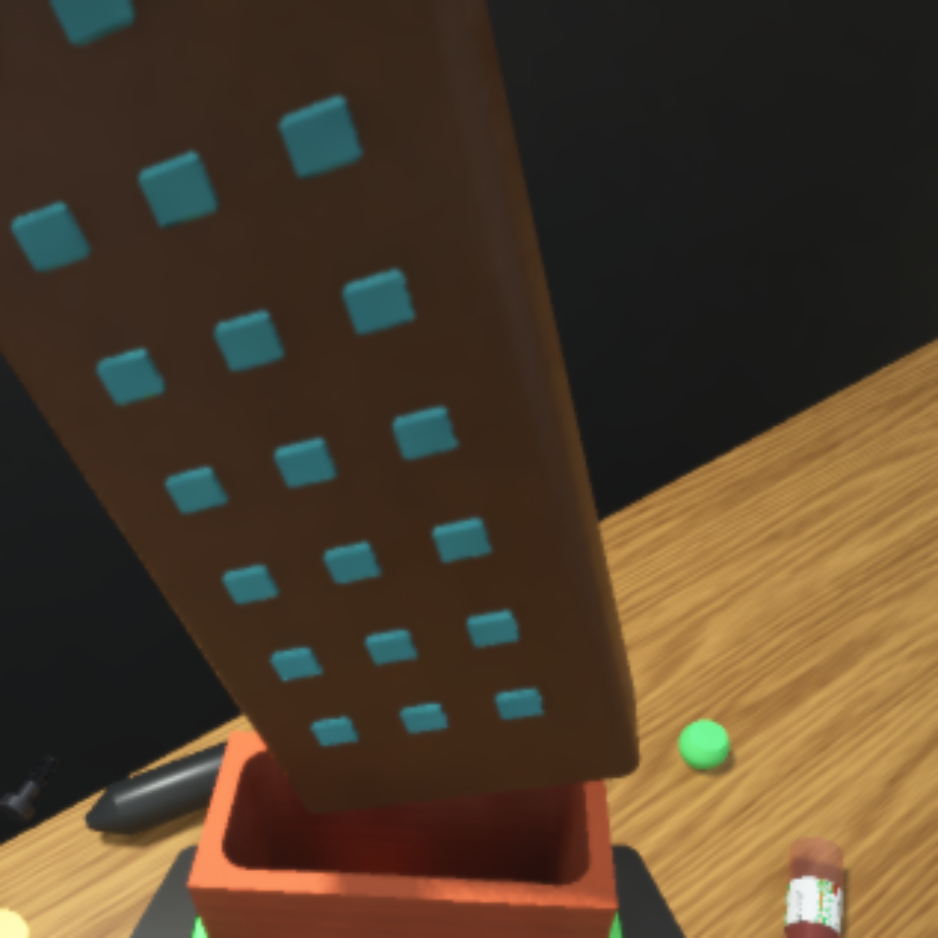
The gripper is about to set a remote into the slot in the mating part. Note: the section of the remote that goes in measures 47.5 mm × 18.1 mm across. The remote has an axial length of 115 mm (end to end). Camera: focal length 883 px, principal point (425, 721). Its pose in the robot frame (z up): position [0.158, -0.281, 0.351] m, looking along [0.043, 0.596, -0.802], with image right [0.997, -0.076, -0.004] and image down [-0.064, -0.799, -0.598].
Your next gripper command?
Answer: Tilt the remote's back end 18° right, pivoting on its leading end. Roll it 2° counterclockwise, as seen from its back end. Move the remote 8.6 mm left and 5.7 mm towards the camera. Then push it straight in.
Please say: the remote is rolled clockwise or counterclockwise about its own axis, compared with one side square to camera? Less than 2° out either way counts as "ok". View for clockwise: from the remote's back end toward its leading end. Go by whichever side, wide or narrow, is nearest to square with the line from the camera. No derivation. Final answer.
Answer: clockwise
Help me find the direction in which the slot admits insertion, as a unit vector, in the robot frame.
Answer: [-0.01, -0.10, -0.99]
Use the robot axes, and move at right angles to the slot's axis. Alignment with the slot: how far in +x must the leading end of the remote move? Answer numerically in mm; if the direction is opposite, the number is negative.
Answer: -9.1
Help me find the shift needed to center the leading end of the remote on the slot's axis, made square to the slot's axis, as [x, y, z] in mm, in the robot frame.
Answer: [-9.1, -4.8, 0.6]
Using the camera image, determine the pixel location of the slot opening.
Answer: (408, 812)
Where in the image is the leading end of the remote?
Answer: (468, 750)
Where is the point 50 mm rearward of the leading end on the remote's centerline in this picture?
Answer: (335, 440)
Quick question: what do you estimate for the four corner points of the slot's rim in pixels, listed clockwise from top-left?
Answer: (246, 746), (582, 762), (592, 887), (215, 867)
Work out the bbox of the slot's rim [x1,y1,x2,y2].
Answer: [215, 746, 592, 887]
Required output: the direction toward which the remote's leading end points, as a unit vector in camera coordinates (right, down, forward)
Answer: [0.31, 0.67, 0.68]
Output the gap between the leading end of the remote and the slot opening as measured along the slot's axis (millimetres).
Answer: 7.2 mm
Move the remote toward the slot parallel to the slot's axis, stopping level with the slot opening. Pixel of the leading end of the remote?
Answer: (467, 782)
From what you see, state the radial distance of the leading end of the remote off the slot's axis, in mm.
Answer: 10.3 mm
